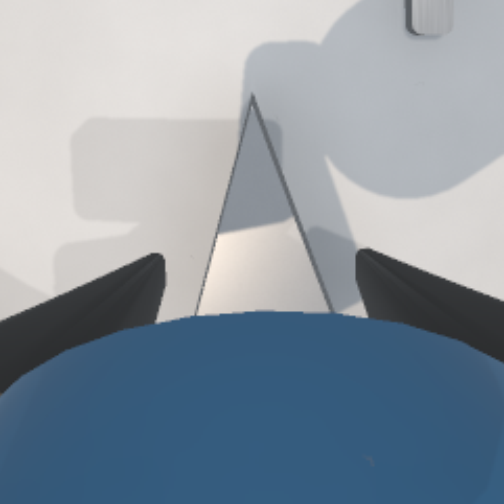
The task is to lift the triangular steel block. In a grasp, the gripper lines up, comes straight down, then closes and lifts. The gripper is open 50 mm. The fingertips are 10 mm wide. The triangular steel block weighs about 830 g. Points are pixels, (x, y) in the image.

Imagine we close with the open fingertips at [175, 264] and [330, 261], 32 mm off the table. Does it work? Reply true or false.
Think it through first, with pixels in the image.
Way in: clear.
The fingers overlap it by 9 mm from their tips.
Width at the pads: 35 mm
Once gripped, the pads press on it about 15° from head-on.
Weight: about 830 g
Center of mass: [261, 270], 7 mm horizontally from the middle of where it's gripped
The pads can hold that.
Answer: true
